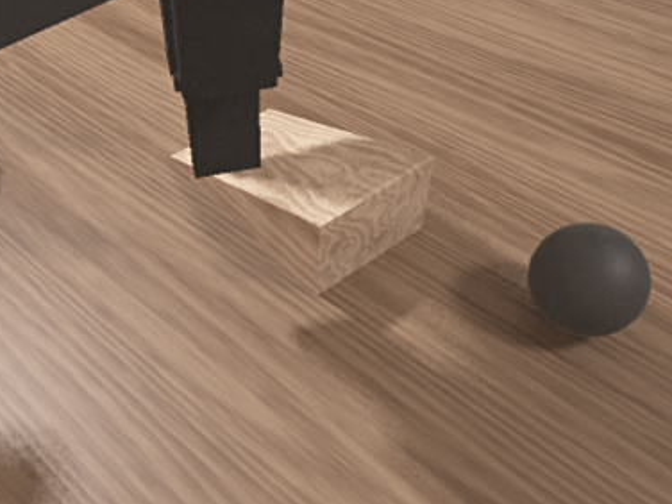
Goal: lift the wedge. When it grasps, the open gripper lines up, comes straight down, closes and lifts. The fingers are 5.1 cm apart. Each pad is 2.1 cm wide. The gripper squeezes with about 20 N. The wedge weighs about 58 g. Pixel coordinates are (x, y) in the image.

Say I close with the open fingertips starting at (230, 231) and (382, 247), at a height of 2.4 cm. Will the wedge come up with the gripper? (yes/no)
no
